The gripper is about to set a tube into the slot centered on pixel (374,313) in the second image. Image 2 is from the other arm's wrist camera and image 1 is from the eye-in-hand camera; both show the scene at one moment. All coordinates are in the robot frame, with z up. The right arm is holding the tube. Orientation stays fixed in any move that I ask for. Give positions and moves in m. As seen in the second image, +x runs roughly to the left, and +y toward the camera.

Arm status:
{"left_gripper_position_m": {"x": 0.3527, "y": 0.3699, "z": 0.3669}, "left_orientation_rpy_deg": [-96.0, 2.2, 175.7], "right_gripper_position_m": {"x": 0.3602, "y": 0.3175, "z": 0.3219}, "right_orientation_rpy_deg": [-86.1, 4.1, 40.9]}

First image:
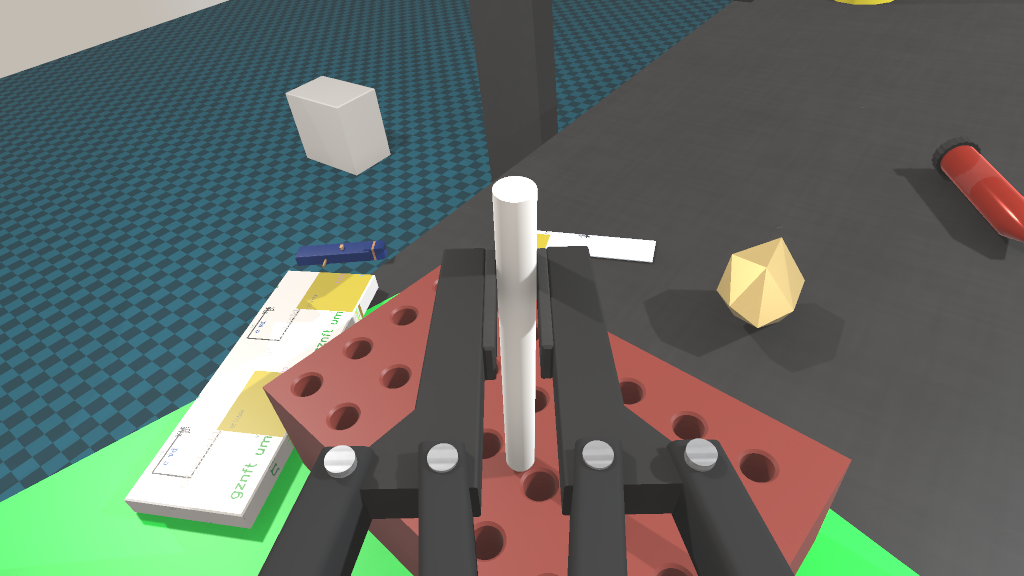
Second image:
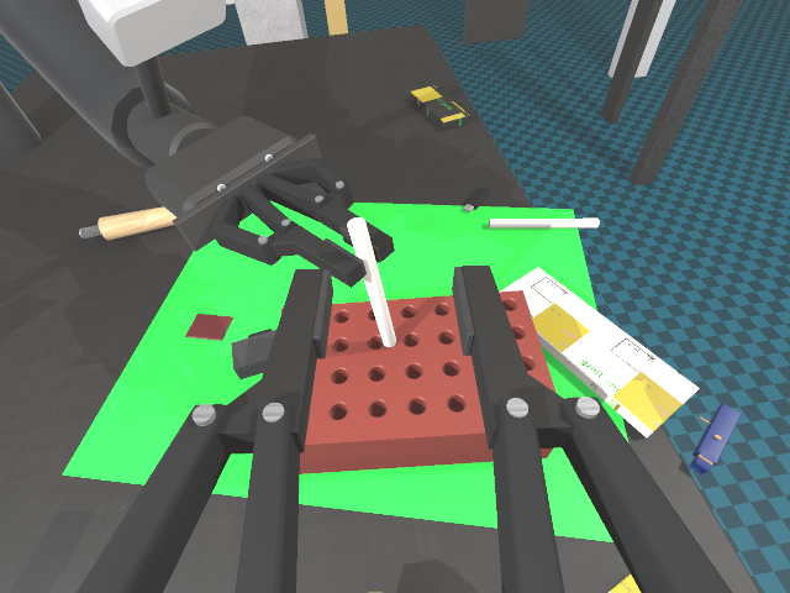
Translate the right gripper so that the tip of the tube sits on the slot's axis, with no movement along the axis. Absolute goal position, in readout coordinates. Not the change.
{"x": 0.3680, "y": 0.2934, "z": 0.3219}
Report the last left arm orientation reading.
[-96.0, 2.2, 175.7]
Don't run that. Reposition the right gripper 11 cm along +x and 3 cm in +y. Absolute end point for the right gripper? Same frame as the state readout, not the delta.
{"x": 0.4702, "y": 0.3475, "z": 0.3219}
